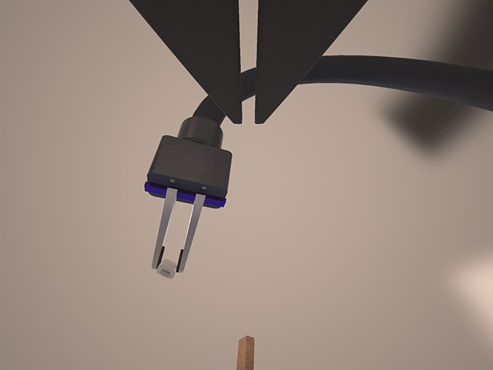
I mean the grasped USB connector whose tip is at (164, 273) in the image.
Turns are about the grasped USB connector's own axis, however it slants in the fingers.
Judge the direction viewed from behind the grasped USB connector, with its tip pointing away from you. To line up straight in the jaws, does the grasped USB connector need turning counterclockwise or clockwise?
Clockwise
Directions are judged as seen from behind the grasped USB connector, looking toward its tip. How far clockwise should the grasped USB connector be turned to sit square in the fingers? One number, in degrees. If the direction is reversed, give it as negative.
17
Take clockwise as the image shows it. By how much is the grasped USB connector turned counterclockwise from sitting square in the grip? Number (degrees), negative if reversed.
-17
